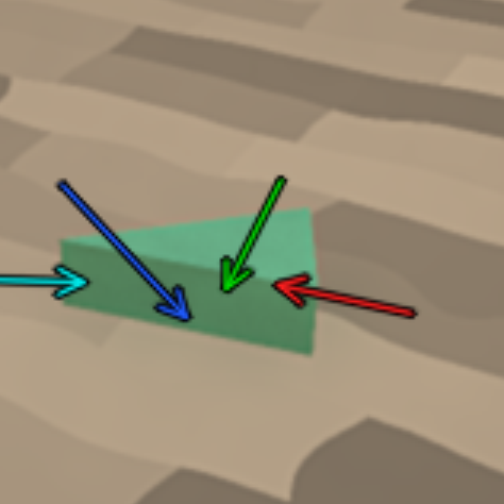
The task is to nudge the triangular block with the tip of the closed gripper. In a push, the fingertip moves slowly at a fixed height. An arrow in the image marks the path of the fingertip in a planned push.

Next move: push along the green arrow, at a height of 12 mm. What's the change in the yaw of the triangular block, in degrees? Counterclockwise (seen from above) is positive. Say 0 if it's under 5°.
-41
